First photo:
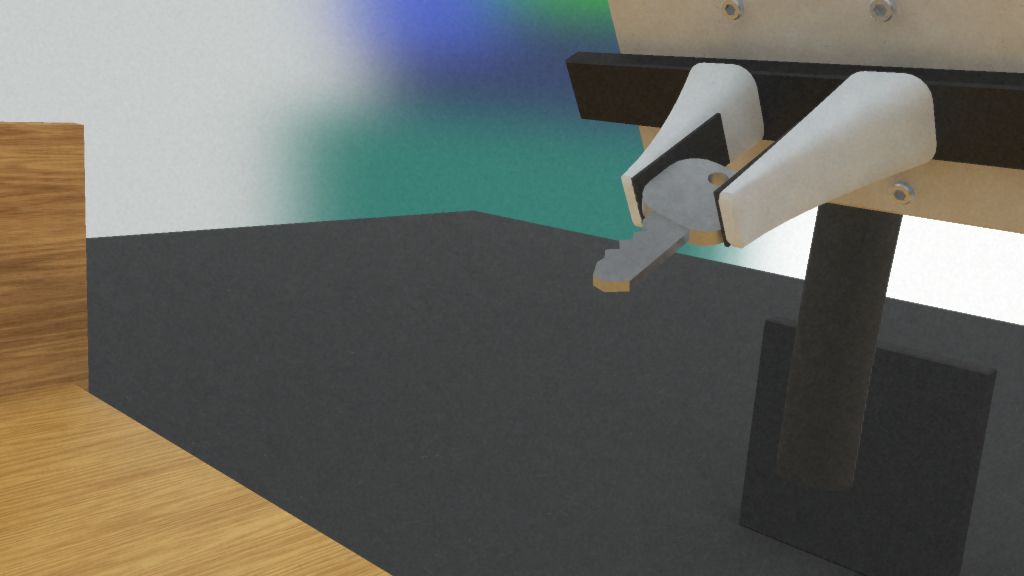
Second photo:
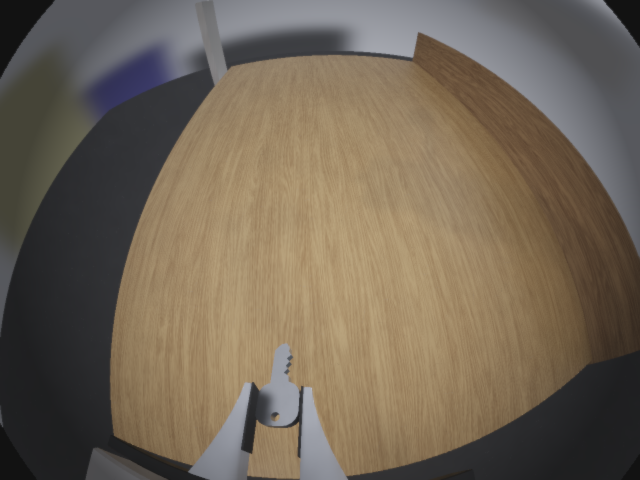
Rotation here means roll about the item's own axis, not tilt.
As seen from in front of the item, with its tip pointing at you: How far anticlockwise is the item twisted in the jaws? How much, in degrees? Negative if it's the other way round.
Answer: -19
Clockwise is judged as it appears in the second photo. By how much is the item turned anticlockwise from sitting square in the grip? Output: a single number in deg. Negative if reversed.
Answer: 19
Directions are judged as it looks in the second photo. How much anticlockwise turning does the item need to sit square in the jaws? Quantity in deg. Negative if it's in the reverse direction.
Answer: -19
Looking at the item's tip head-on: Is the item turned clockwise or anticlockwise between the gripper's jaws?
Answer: clockwise
